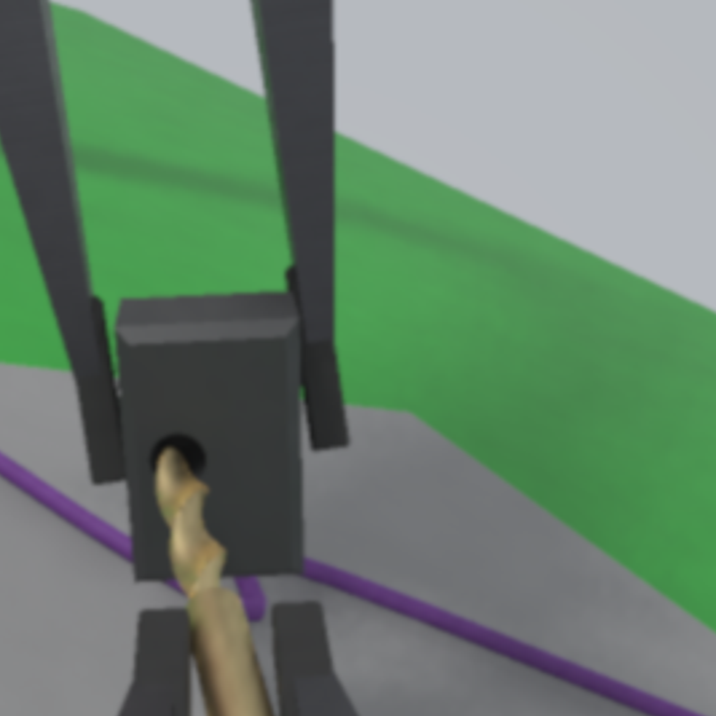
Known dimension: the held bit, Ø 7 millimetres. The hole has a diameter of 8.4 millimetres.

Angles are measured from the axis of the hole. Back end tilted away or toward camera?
away
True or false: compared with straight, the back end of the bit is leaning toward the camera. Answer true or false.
false
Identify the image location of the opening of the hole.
[178, 460]
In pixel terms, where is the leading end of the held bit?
[176, 469]
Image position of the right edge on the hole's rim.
[206, 461]
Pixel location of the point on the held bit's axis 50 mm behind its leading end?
[228, 668]
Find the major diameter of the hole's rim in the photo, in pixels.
57 px
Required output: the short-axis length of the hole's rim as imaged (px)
53 px
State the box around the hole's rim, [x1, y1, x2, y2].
[149, 433, 206, 486]
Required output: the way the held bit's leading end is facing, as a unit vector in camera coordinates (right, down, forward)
[-0.15, -0.47, 0.87]
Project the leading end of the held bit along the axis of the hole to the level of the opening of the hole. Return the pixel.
[176, 459]
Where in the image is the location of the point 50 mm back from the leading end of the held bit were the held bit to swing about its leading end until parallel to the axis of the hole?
[168, 635]
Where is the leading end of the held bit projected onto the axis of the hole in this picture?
[177, 470]
